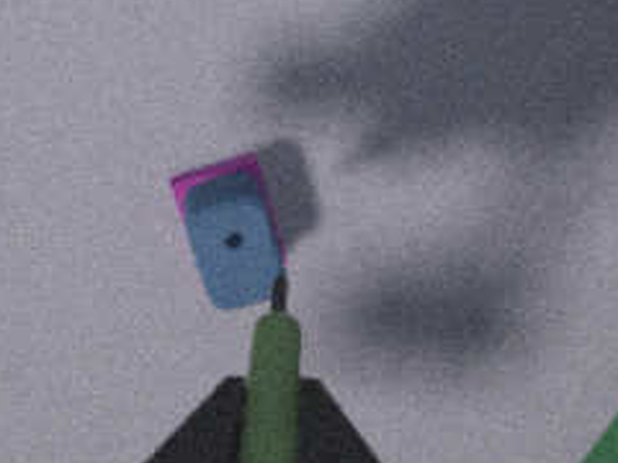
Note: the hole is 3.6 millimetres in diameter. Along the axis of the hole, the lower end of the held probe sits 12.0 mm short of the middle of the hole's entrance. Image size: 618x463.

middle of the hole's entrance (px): [235, 241]
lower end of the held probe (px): [281, 272]
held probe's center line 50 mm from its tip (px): [270, 431]
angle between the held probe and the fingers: 0.0 deg
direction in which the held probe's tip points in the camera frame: [0.04, -0.38, 0.93]
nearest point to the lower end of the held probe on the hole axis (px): [241, 266]
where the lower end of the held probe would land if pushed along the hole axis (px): [272, 247]
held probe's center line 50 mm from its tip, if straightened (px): [331, 428]

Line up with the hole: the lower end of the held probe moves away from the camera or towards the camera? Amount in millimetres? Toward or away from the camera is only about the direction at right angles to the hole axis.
towards, 4 mm

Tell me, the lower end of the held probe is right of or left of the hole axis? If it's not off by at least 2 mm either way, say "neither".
right

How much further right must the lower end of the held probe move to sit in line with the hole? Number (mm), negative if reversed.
-7

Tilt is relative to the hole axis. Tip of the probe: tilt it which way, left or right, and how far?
10.2° to the left

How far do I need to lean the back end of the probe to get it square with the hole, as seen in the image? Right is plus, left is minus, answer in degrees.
10.2°
